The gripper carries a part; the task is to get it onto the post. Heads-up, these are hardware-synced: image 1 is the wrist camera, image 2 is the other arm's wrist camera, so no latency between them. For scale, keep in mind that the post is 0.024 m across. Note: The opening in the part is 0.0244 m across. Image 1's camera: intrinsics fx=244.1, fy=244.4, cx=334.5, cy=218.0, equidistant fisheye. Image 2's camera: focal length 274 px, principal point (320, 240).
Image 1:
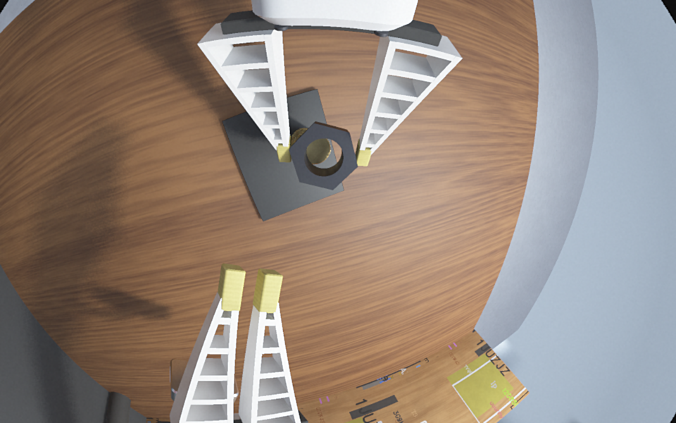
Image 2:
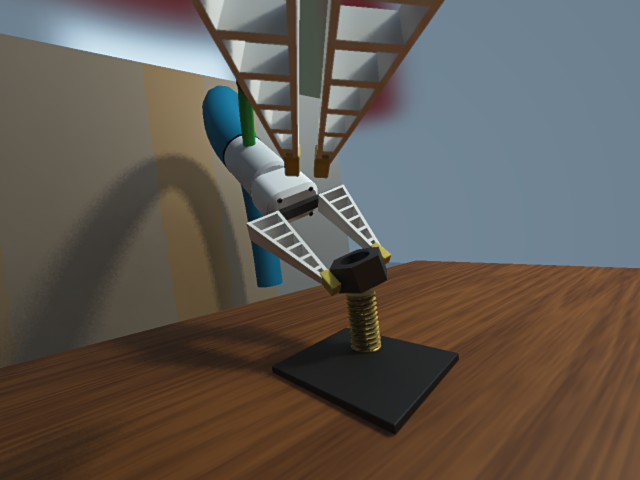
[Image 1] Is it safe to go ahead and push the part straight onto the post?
No. Tilt the part's rear end 16° to the right, pivoting on its leading end. Shift the part 4.0 mm to the left. Then push it straight on.
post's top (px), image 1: (315, 149)
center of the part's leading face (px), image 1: (324, 151)
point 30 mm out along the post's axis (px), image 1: (327, 158)
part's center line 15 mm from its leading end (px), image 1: (323, 156)
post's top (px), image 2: (360, 292)
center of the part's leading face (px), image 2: (363, 281)
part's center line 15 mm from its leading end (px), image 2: (356, 264)
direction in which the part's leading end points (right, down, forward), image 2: [0.36, 0.92, 0.17]
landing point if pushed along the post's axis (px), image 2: (364, 291)
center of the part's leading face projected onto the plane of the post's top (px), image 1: (320, 149)
